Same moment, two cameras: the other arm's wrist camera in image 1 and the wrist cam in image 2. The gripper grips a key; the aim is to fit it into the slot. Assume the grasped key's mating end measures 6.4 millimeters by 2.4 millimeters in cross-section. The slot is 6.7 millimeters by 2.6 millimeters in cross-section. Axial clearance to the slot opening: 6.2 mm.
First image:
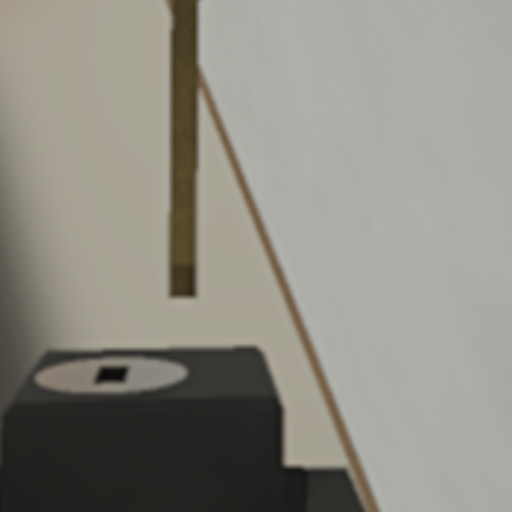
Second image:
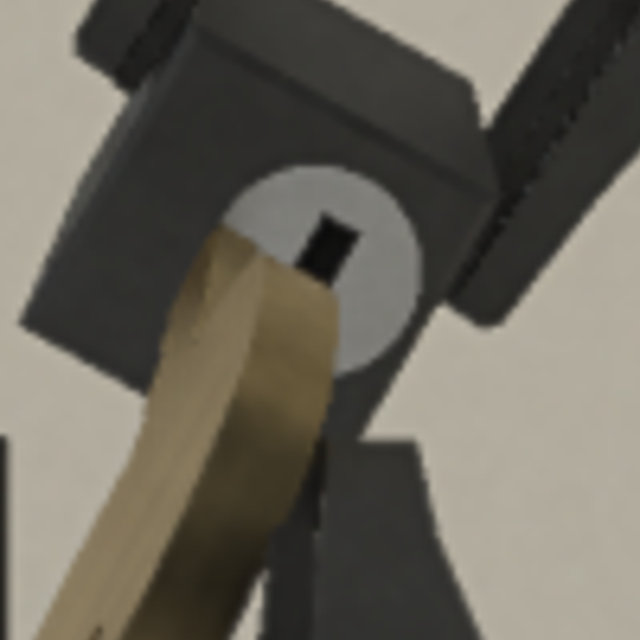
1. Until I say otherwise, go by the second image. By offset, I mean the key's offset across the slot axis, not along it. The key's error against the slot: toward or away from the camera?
Toward

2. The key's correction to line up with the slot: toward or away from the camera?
Away

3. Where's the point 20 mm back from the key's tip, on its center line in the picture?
(184, 407)

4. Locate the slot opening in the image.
(314, 271)

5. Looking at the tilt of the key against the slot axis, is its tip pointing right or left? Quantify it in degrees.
right, 1 degree

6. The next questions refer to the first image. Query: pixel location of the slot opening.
(111, 374)

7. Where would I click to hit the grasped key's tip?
(182, 296)

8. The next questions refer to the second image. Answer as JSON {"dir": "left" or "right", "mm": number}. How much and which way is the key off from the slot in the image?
{"dir": "left", "mm": 5.6}

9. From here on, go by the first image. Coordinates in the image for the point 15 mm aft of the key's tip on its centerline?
(183, 119)

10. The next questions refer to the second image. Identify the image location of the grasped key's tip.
(216, 265)

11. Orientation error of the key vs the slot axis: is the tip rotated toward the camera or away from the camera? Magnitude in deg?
toward, 1 degree

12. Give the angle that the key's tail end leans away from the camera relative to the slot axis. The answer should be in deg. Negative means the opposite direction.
1

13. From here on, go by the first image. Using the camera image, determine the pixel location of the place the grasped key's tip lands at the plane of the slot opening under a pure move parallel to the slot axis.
(182, 371)

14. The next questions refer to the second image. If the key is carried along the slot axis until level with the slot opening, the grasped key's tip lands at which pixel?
(222, 233)

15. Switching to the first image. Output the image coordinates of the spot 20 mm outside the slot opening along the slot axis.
(113, 133)

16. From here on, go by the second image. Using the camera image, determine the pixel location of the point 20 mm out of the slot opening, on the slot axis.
(309, 397)
